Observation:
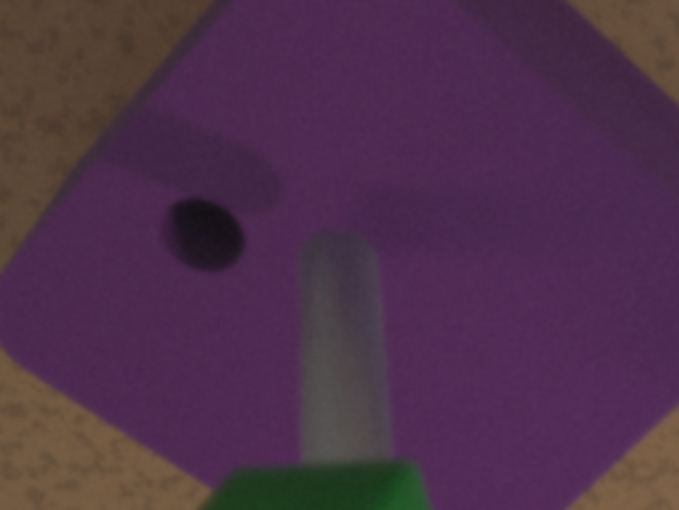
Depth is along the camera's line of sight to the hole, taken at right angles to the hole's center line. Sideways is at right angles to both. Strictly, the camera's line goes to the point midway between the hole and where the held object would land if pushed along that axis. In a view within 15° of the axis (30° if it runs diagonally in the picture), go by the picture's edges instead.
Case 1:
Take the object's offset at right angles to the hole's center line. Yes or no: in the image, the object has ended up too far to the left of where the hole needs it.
No

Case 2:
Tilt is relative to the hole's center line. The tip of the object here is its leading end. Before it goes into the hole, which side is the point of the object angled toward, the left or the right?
It's angled toward the left.

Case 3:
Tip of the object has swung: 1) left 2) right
1

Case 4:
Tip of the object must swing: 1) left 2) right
2
